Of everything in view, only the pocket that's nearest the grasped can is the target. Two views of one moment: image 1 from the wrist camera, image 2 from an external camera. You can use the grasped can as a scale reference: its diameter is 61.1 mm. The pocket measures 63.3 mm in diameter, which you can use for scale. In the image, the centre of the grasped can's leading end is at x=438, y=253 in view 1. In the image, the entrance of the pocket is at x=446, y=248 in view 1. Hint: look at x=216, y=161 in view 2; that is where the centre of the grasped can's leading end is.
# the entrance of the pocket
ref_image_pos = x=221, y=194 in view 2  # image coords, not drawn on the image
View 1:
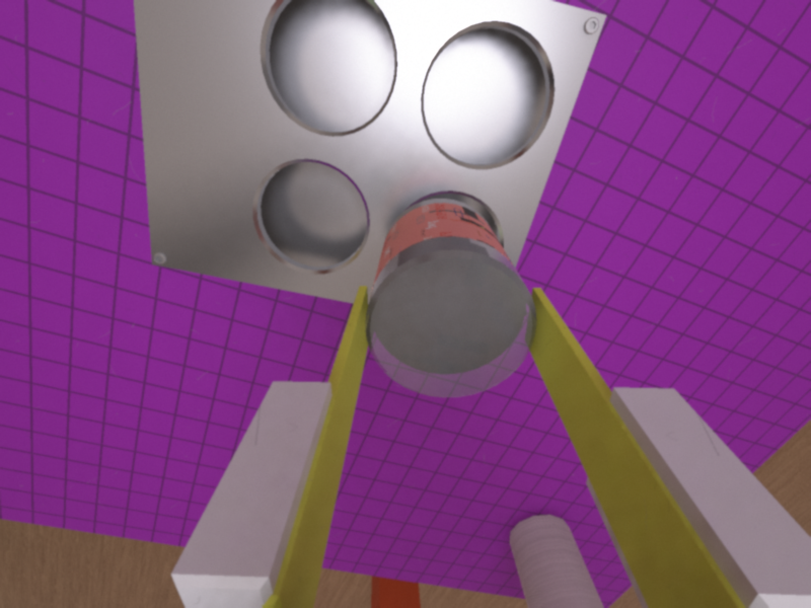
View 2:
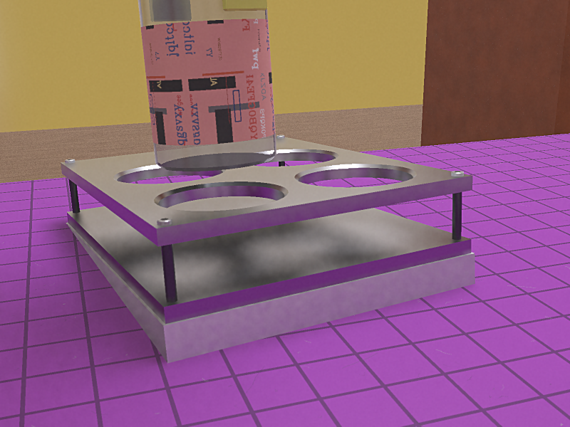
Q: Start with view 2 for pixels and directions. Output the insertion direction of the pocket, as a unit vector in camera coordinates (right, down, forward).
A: [0.05, 0.97, 0.24]

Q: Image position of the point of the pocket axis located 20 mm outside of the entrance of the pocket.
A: x=218, y=155

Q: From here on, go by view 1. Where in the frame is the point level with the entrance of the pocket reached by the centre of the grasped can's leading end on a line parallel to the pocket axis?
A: x=436, y=244

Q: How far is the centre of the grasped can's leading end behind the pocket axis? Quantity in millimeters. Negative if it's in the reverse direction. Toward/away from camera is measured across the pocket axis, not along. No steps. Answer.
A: -3.9

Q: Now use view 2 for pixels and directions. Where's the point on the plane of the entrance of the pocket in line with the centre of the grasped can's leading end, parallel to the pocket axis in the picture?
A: x=219, y=192

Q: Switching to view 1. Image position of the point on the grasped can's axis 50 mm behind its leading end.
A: x=444, y=292

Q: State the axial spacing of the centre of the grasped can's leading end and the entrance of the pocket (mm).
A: 16.2 mm

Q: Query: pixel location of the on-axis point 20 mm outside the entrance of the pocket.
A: x=449, y=260

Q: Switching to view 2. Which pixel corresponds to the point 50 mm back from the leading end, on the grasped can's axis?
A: x=208, y=60
